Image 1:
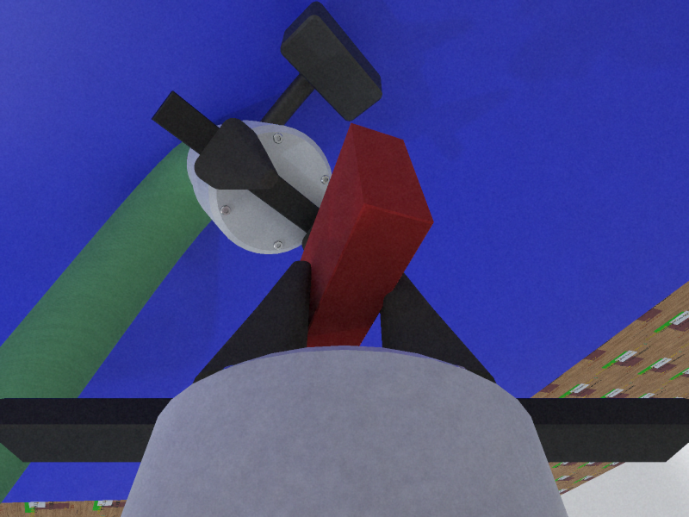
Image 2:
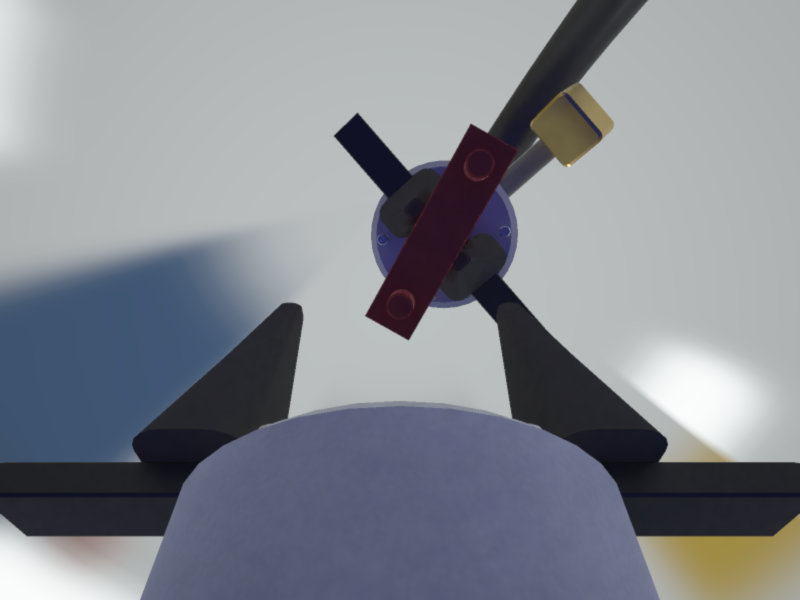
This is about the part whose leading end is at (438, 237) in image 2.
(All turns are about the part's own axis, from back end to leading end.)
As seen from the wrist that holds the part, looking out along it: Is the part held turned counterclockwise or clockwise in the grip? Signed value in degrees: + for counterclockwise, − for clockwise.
-19

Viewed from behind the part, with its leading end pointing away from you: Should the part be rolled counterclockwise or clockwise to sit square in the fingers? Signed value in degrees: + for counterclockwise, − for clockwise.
19

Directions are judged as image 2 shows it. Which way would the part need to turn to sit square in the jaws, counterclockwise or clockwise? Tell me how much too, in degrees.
clockwise, 19°

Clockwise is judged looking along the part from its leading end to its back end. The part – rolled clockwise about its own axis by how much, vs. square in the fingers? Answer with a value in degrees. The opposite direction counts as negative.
-19
